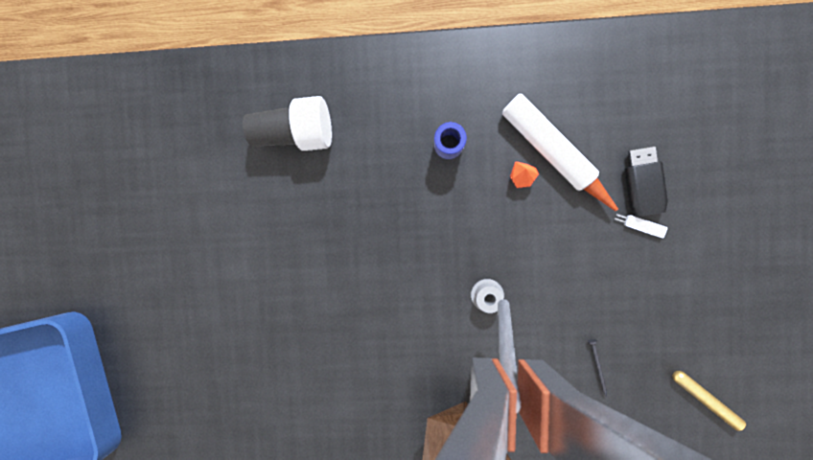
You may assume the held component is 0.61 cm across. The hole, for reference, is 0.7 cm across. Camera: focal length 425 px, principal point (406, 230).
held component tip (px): (503, 304)
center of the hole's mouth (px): (490, 299)
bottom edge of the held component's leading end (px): (503, 310)
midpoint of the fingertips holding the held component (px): (507, 383)
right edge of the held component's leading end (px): (509, 305)
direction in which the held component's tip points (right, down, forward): [0.19, -0.21, 0.96]
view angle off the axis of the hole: 14°

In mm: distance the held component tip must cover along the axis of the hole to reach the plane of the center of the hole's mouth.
Can't tell exactly from nearly end-on: roughly 4 to 31 mm. A side view would settle it.
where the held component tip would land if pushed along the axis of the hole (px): (496, 294)

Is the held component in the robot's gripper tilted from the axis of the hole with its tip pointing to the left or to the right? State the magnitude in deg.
right, 7°

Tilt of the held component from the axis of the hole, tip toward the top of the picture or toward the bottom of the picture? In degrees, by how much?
up, 9°

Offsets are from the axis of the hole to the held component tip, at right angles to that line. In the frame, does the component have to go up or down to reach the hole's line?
It has to go down in the frame.

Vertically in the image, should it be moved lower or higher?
Lower
